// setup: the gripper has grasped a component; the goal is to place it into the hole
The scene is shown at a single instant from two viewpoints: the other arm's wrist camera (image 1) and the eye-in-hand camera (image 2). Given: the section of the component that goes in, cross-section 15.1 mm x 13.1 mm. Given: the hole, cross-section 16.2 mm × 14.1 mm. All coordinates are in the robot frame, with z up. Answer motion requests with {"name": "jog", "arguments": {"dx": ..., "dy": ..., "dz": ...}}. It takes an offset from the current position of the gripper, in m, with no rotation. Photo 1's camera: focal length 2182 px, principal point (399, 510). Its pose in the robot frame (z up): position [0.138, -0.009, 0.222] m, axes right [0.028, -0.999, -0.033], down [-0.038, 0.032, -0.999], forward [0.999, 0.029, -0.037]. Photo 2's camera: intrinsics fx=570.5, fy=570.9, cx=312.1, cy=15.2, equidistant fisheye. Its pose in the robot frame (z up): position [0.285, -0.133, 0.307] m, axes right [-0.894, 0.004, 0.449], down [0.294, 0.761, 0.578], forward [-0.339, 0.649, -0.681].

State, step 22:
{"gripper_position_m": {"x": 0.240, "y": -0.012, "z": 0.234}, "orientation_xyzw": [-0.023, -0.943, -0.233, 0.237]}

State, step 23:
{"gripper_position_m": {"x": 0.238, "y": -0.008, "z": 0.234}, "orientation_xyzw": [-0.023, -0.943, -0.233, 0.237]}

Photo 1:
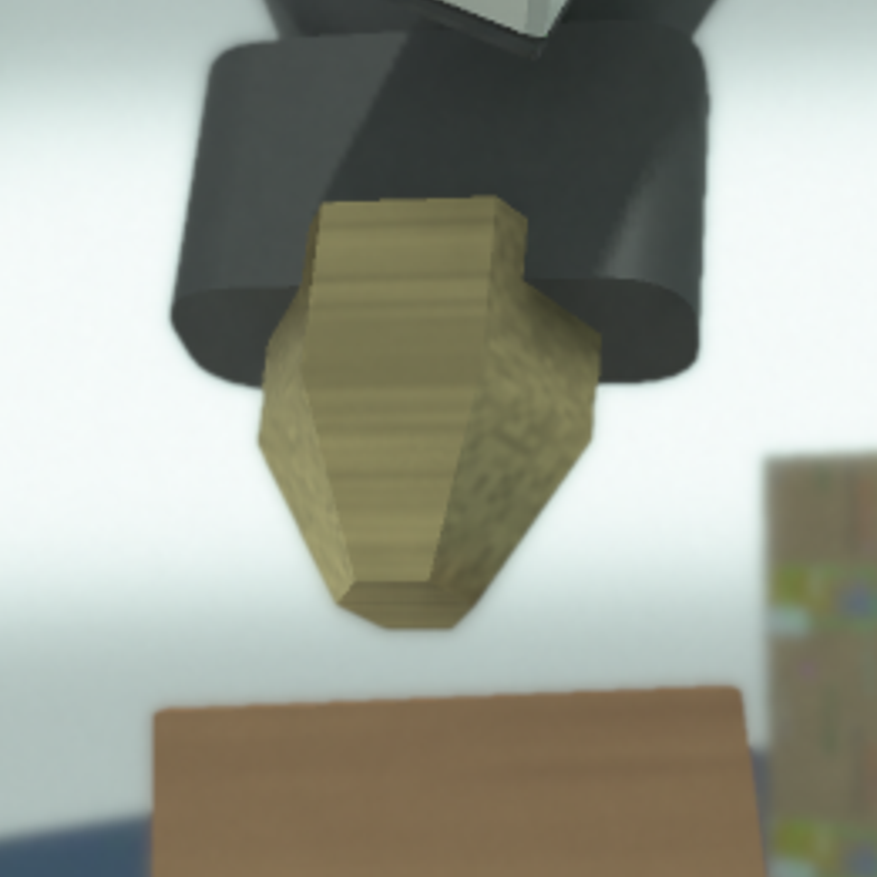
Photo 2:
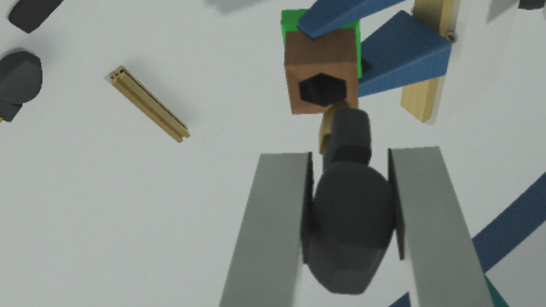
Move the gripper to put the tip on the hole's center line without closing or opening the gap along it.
{"name": "jog", "arguments": {"dx": 0.005, "dy": -0.001, "dz": -0.003}}
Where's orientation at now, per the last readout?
[-0.023, -0.943, -0.233, 0.237]
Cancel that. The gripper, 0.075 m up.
{"name": "jog", "arguments": {"dx": 0.000, "dy": 0.000, "dz": 0.075}}
